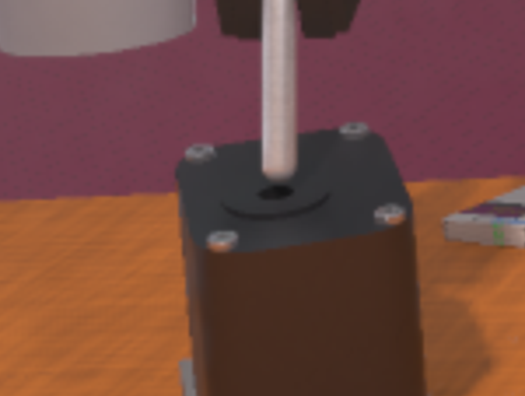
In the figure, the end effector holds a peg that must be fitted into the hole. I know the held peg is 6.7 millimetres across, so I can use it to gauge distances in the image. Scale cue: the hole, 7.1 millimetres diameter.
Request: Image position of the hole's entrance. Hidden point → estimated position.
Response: (276, 192)

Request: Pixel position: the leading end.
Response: (279, 182)

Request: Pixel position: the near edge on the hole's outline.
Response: (276, 199)

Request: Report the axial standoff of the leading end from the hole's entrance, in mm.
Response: 2.5 mm

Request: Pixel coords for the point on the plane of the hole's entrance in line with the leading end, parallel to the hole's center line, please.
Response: (280, 194)

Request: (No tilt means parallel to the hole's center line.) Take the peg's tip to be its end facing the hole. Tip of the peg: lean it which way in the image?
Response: Right

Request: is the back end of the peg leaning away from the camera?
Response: yes

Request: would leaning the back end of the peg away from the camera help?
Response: no

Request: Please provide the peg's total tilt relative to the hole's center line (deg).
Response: 22°
